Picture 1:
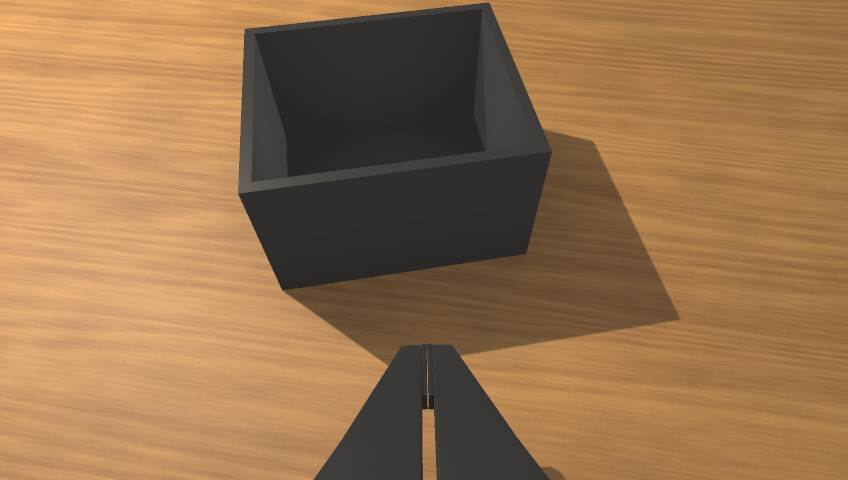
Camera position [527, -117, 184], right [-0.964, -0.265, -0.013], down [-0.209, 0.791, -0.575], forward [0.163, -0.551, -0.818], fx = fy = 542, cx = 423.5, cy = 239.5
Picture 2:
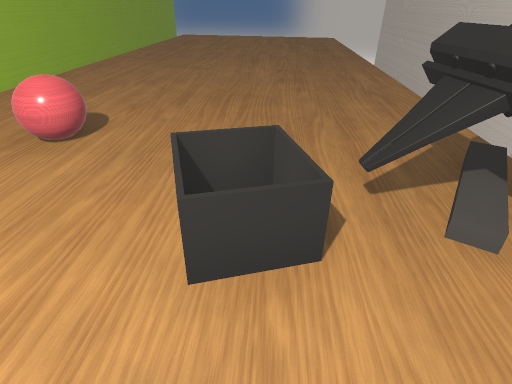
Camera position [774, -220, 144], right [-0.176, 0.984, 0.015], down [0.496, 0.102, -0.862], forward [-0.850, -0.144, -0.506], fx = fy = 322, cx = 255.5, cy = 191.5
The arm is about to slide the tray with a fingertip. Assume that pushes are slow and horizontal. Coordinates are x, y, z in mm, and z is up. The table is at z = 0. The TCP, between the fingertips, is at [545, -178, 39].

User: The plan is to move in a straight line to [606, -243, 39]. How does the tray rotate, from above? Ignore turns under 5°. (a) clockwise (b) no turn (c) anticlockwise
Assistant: a

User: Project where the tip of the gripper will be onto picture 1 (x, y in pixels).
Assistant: [314, 152]

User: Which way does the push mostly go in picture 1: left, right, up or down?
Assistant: up
